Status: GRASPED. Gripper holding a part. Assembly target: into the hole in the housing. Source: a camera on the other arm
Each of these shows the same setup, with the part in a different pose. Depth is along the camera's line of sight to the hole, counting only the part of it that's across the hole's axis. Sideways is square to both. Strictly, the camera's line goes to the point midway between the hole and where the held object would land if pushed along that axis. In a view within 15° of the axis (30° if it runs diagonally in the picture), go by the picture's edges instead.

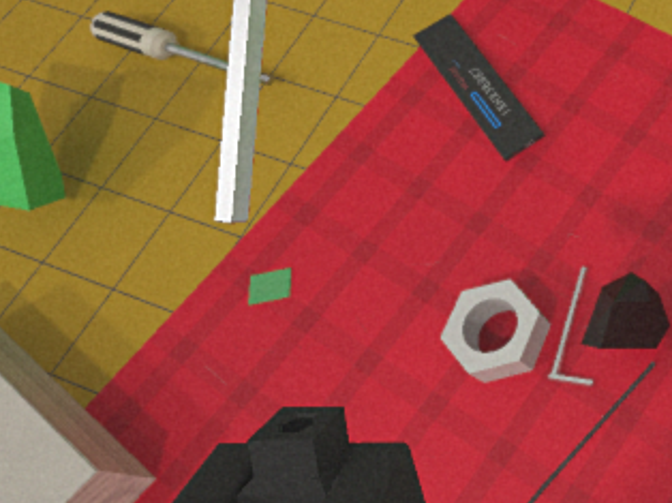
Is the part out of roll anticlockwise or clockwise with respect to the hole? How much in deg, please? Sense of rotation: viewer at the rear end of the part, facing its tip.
0°

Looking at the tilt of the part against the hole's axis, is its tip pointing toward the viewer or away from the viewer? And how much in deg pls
Toward, 5°

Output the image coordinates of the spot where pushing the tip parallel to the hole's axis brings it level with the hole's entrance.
(269, 427)

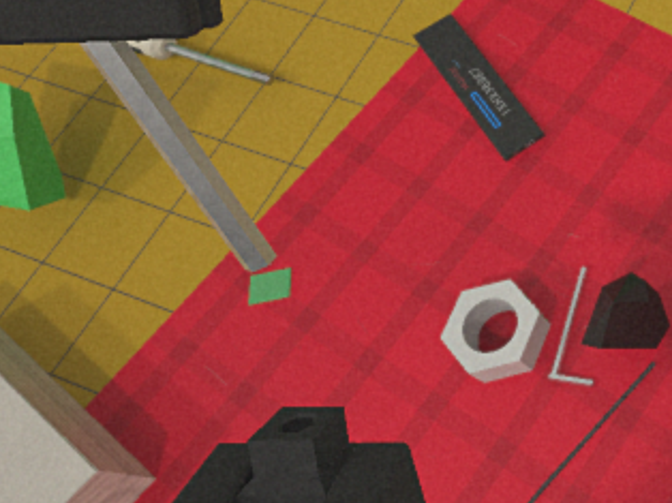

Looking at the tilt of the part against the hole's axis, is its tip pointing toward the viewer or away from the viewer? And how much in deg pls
Away, 7°

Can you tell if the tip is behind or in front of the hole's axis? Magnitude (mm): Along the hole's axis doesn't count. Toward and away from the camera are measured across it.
In front, 1 mm

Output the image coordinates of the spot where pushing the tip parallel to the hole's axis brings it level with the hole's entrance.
(290, 427)

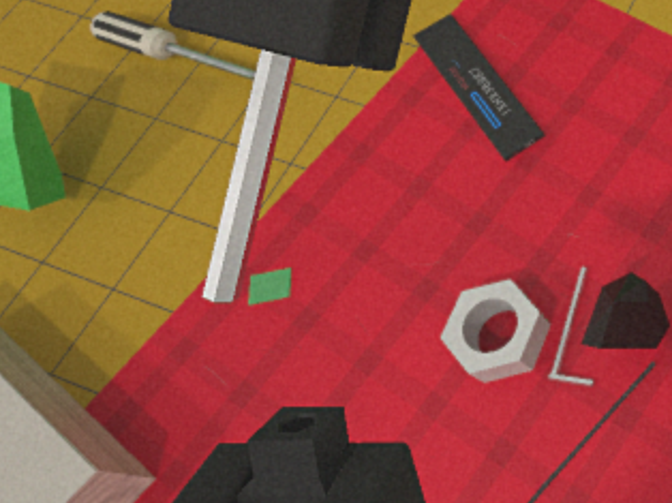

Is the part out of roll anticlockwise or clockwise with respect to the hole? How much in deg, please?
Clockwise, 20°

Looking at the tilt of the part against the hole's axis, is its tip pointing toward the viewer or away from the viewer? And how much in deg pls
Toward, 1°

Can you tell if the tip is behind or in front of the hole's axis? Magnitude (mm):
In front, 1 mm

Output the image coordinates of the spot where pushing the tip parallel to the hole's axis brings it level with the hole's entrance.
(247, 443)

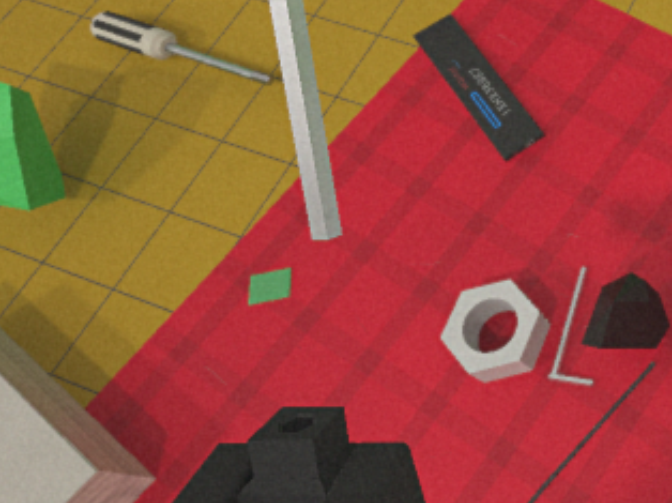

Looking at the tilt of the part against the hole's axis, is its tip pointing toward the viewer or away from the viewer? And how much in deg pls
Away, 4°

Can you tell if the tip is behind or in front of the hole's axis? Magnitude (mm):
In front, 4 mm

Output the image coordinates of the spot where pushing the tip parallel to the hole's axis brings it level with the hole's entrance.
(355, 422)

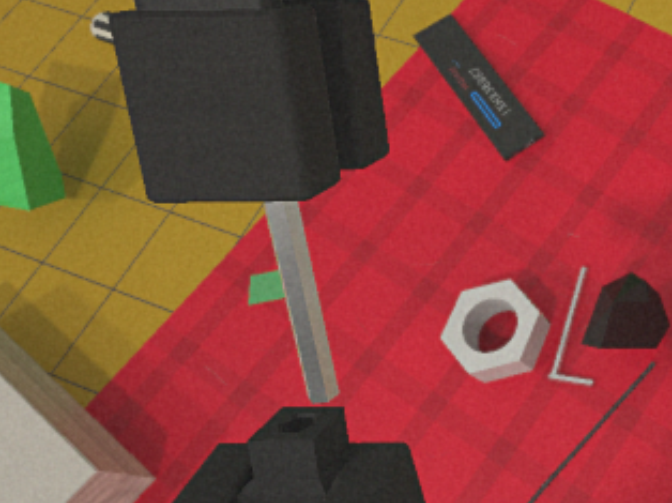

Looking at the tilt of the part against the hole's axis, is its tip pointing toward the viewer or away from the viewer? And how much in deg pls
Away, 4°

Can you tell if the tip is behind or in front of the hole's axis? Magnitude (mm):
In front, 2 mm

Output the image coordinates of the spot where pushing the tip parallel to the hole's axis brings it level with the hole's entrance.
(328, 423)
